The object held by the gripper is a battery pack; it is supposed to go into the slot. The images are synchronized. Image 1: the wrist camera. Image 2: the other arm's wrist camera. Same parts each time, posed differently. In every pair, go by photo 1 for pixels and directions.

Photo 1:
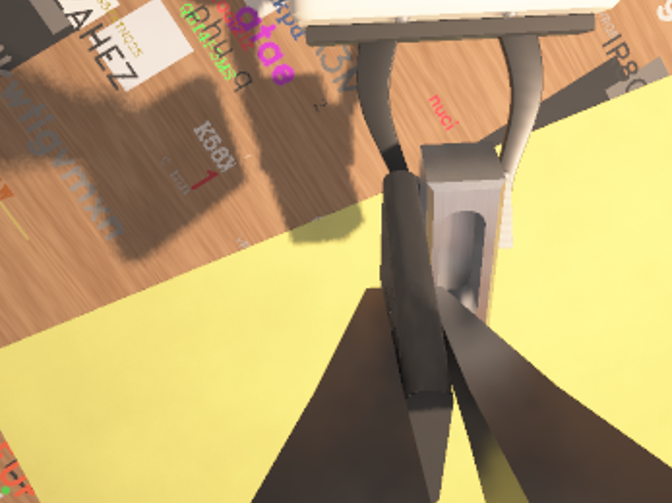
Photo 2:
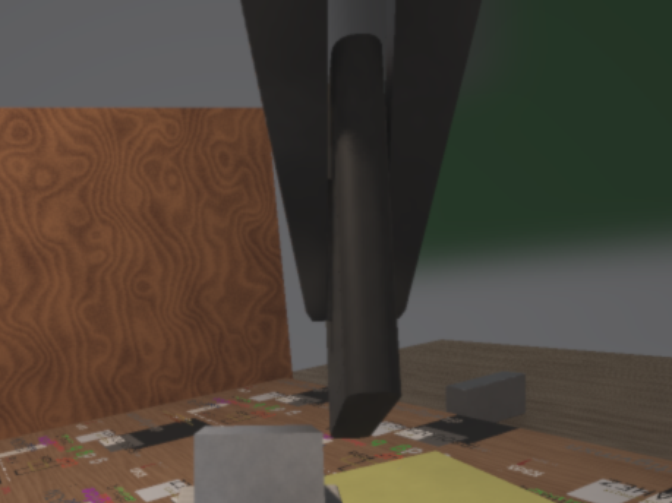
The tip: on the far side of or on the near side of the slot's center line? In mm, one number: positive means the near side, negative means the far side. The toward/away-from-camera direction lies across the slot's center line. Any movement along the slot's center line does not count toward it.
25
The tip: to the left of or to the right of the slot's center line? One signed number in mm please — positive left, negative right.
18
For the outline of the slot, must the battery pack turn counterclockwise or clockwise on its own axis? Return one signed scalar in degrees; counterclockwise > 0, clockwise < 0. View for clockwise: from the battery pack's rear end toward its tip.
3
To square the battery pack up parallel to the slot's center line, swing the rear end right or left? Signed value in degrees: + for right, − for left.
0
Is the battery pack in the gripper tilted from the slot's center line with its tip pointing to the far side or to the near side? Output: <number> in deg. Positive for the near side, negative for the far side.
0
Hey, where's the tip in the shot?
(397, 230)
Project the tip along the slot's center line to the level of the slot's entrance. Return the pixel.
(396, 223)

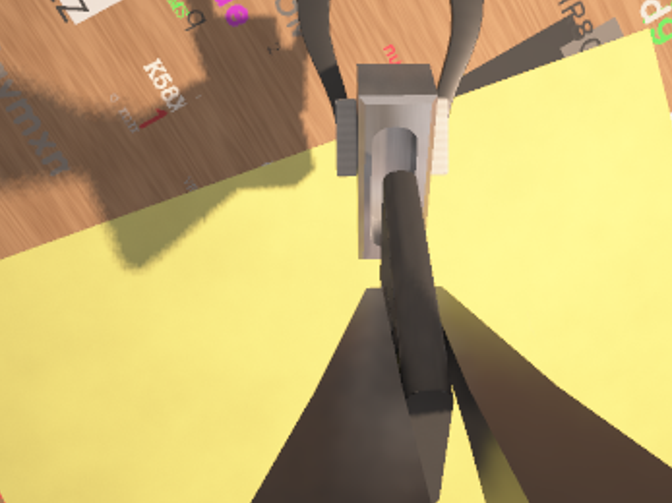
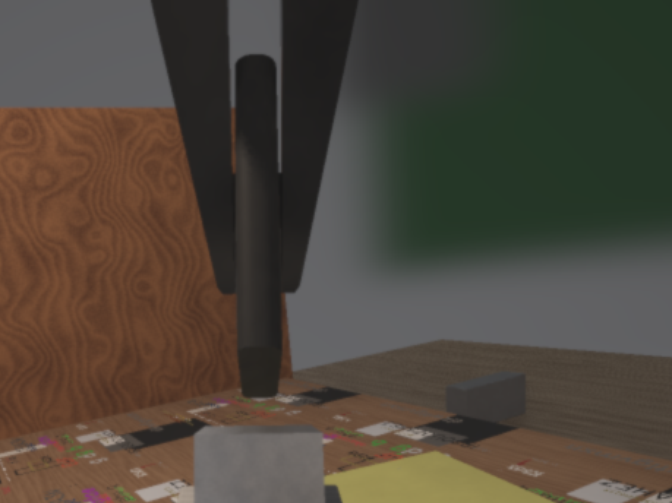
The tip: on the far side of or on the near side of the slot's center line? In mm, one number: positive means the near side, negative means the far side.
0
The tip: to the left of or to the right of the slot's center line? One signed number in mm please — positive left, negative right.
0
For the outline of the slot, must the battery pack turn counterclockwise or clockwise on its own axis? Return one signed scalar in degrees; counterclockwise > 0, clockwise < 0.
0
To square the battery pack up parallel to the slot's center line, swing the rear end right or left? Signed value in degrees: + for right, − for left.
0
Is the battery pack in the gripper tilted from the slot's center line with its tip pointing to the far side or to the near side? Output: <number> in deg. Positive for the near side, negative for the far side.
0
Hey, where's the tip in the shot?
(397, 230)
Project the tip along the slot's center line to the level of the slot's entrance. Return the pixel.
(392, 191)

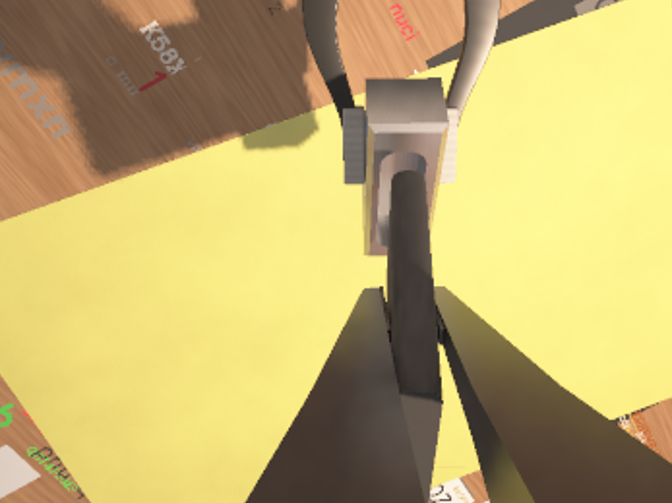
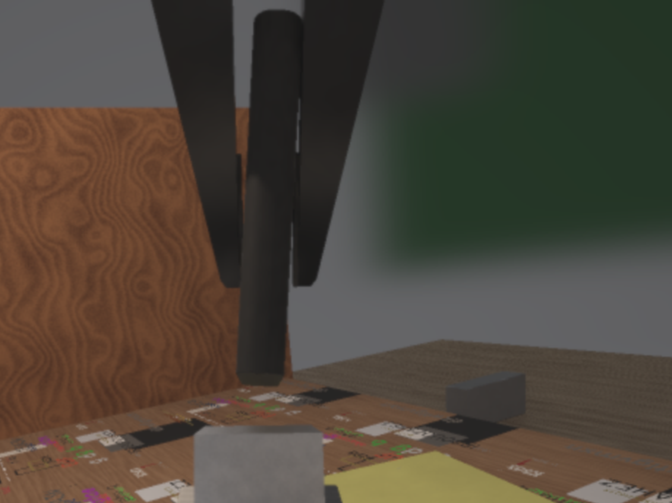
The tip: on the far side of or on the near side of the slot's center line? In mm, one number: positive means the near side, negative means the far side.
7
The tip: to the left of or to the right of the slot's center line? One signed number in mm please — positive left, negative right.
-1
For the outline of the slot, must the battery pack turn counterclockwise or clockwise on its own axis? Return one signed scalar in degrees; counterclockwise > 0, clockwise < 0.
0
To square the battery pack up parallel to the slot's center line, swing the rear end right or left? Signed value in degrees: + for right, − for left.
2
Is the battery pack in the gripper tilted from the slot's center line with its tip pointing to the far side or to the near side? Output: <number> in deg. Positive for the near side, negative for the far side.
-12
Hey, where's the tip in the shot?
(405, 230)
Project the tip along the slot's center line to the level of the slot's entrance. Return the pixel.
(401, 190)

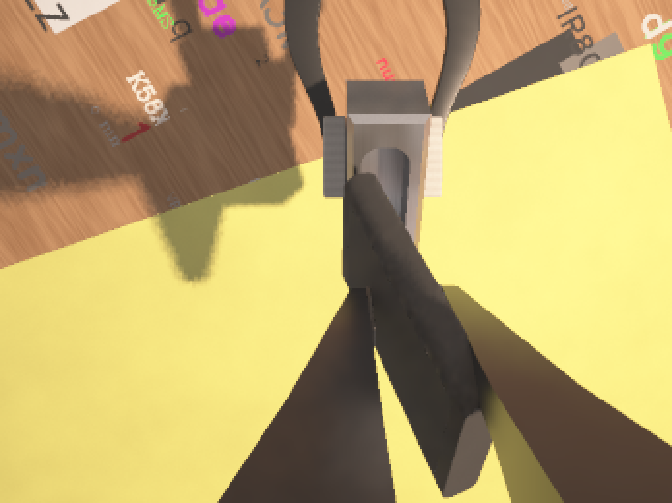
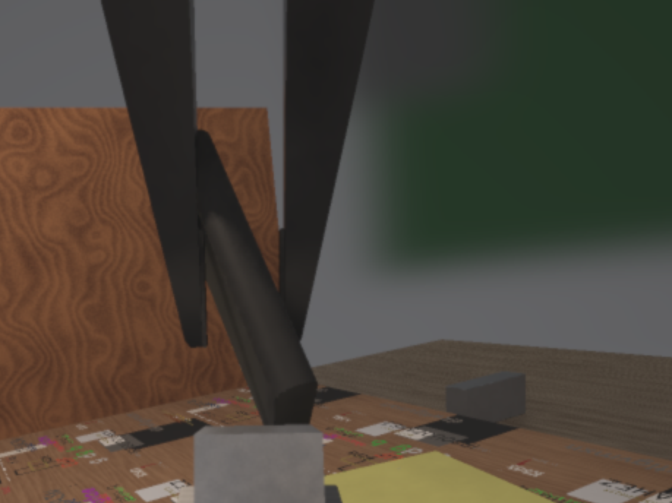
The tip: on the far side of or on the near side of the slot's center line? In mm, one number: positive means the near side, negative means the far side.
1
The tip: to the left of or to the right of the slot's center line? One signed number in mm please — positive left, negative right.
8
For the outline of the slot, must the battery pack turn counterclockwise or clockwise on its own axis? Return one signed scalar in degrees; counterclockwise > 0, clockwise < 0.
-1
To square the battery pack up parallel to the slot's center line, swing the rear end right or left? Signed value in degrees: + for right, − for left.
-19
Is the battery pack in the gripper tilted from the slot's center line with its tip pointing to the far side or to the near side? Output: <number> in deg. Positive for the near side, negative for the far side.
9
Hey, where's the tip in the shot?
(358, 229)
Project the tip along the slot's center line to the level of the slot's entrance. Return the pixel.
(357, 213)
